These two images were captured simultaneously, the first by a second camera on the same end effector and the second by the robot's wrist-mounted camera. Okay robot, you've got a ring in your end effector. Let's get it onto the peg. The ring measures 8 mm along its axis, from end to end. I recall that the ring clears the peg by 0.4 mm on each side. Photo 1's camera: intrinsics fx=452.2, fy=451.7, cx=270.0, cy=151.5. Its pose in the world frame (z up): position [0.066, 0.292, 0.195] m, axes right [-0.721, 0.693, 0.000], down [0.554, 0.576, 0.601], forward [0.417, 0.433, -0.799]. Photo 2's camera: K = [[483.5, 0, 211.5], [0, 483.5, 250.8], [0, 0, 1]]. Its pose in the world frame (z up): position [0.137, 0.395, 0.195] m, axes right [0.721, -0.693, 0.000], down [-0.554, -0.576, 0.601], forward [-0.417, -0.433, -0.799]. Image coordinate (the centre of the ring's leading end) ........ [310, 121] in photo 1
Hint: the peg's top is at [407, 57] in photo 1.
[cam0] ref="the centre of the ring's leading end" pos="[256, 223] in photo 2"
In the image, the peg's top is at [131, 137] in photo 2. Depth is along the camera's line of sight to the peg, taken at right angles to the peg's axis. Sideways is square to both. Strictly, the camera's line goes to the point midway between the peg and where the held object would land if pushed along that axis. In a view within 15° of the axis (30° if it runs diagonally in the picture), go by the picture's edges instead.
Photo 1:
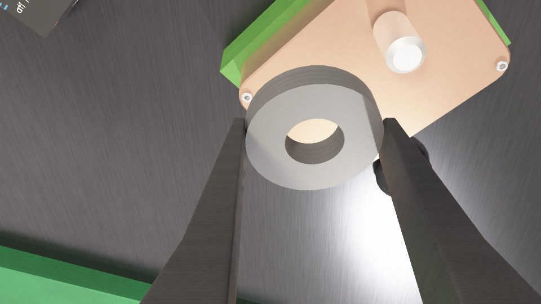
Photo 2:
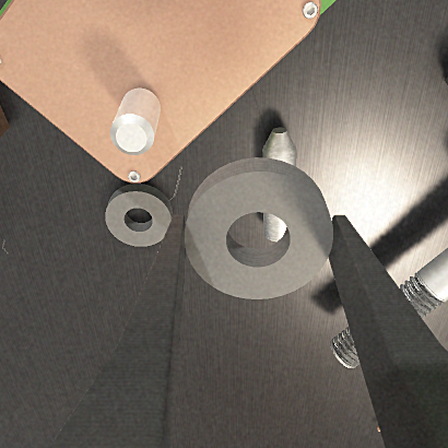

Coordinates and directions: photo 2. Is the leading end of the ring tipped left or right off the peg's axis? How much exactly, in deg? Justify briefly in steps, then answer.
Leading end at [256, 223]
10 mm back along its center line: [258, 245]
If it were straight, that would be at [260, 249]
The difference has a component of 2.5 px left
At about 4.63 px/mm, that's 2.5 / 4.63 = 0.5 mm
Its back end leans asin(0.5 / 10) = 3° that way, so its leading end points right
So: Right, 3°

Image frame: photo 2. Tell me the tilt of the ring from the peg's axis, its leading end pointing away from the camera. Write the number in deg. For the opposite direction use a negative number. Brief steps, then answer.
Leading end at [256, 223]
10 mm back along its center line: [258, 245]
If it were straight, that would be at [260, 249]
The difference has a component of 2.9 px toward the camera
At about 3.82 px/mm, that's 2.9 / 3.82 = 0.8 mm
Its back end leans asin(0.8 / 10) = 5° that way, so its leading end points away from the camera
So: 5

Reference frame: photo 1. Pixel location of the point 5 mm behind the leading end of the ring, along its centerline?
[313, 134]

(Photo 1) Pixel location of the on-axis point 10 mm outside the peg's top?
[415, 72]

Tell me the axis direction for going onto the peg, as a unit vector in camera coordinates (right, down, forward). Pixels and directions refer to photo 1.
[0.00, -0.60, 0.80]

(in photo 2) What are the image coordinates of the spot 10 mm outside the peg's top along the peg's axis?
[126, 152]

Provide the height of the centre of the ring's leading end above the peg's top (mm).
41.6 mm

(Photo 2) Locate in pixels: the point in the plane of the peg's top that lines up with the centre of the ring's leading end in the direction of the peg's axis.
[246, 146]

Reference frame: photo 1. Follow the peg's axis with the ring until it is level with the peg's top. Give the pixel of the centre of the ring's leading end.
[301, 50]

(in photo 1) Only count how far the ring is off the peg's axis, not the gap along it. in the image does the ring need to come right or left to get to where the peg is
right
